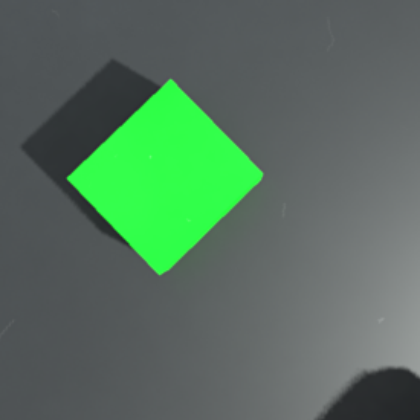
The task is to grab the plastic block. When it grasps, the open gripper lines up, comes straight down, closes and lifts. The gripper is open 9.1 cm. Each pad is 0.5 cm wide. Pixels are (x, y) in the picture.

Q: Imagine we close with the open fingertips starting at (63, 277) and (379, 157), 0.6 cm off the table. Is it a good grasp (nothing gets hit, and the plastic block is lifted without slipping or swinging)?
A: No.
